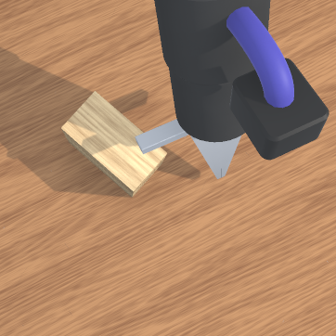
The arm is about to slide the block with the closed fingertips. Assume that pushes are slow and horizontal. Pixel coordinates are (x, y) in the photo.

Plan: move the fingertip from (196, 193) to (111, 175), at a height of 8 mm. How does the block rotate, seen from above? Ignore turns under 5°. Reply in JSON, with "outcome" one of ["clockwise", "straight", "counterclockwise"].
{"outcome": "clockwise"}

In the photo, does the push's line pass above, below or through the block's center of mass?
Below it

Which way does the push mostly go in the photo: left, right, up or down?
left
